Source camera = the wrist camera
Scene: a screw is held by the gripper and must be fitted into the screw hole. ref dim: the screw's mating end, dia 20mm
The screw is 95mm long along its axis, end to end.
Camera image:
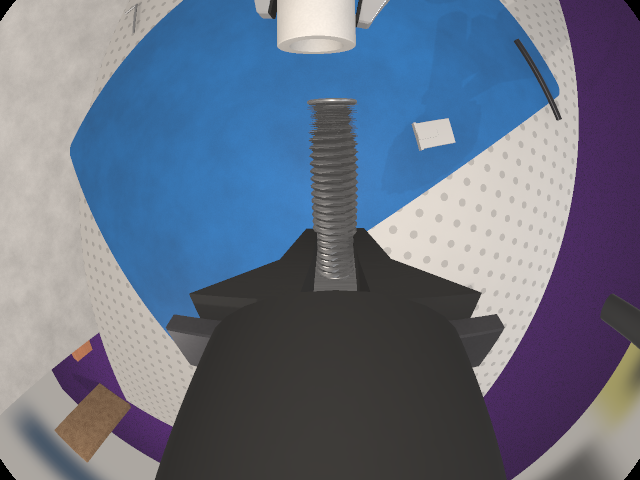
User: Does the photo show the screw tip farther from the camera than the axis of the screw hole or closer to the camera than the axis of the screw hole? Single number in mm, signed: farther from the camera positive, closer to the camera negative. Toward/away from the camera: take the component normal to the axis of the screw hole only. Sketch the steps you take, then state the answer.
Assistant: Tip at (332, 99), screw hole at (316, 46)
Gap along the axis ≈ 23.1 mm
Pushed straight in, it lands at (331, 44)
Its miss has a component of 1.5 px closer to the camera
Scale that way ≈ 0.63 px/mm
Offset = 1.5 / 0.63 = 2.4 mm
Answer: -2.4
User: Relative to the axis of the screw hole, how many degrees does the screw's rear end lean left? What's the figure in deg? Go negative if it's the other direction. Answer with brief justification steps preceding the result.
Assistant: Tip at (332, 99)
50 mm back along its center line: (334, 217)
If it were straight, that would be at (331, 216)
The difference has a component of 2.8 px right
At about 2.25 px/mm, that's 2.8 / 2.25 = 1.2 mm
Its rear end leans asin(1.2 / 50) = 1° that way, so its tip points left
Answer: -1
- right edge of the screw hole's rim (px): (343, 46)
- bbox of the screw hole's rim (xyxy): [289, 38, 343, 51]
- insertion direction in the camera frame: [-0.01, -0.86, -0.51]
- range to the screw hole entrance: 10.4 cm
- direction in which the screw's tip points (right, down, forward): [-0.04, -0.87, -0.48]
